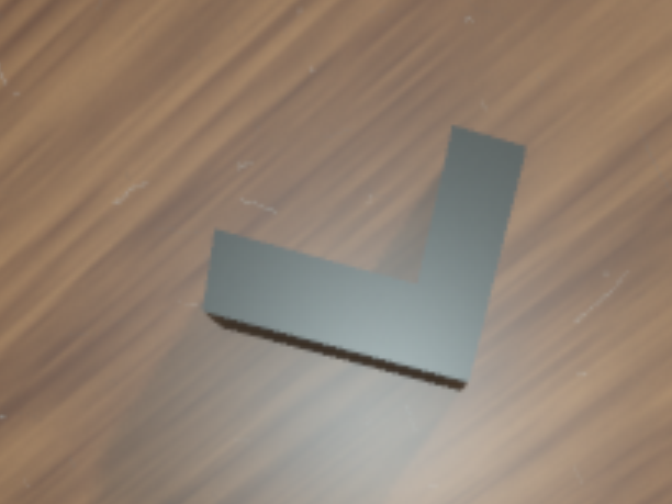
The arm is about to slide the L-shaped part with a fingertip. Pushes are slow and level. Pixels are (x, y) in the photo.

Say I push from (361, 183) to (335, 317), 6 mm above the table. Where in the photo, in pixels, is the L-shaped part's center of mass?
(385, 289)

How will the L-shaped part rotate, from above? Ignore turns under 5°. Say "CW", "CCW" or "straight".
CCW
